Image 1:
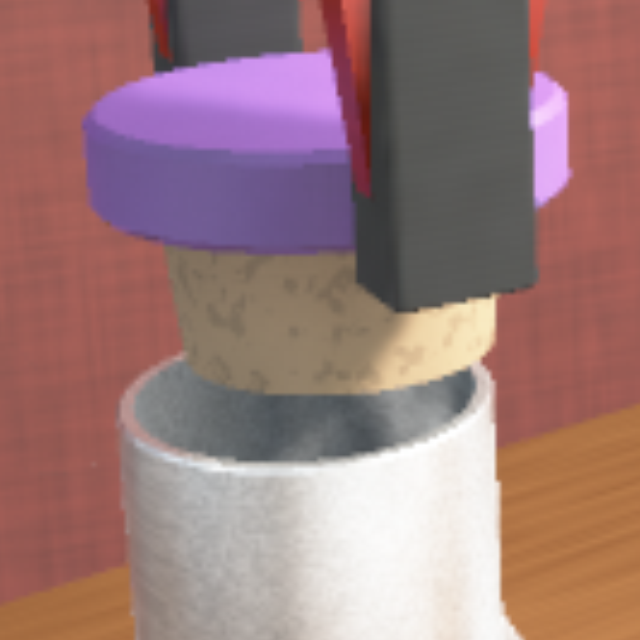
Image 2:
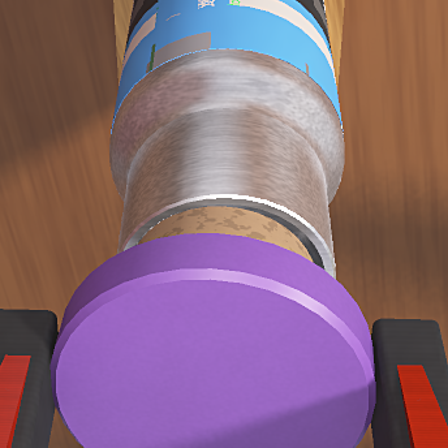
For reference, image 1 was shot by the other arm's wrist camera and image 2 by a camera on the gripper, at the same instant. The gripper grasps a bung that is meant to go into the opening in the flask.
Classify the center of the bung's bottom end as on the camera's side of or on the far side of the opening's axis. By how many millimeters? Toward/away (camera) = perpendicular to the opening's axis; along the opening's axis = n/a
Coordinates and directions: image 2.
Camera's side, 4.0 mm
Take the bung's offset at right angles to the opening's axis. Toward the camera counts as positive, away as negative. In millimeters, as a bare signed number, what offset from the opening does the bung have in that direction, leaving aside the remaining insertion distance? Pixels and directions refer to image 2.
4.0
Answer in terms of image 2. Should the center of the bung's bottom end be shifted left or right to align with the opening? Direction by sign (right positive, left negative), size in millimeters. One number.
+0.4
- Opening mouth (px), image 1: [305, 392]
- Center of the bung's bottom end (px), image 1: [340, 344]
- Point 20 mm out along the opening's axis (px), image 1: [293, 196]
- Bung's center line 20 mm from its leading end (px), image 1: [328, 145]
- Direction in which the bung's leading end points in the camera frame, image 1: [0.03, 0.97, 0.24]
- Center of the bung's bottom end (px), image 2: [222, 281]
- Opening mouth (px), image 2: [225, 283]
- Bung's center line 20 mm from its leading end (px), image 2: [213, 374]
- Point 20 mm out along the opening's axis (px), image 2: [223, 375]
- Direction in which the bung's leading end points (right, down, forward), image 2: [0.07, -0.54, 0.84]
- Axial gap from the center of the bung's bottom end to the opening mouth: 4.0 mm
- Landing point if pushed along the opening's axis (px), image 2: [222, 264]
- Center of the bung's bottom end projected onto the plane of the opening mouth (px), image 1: [342, 382]
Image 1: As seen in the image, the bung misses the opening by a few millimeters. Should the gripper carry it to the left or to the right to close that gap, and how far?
To the left, 3.6 mm
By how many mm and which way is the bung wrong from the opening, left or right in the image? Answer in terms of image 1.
3.6 mm right
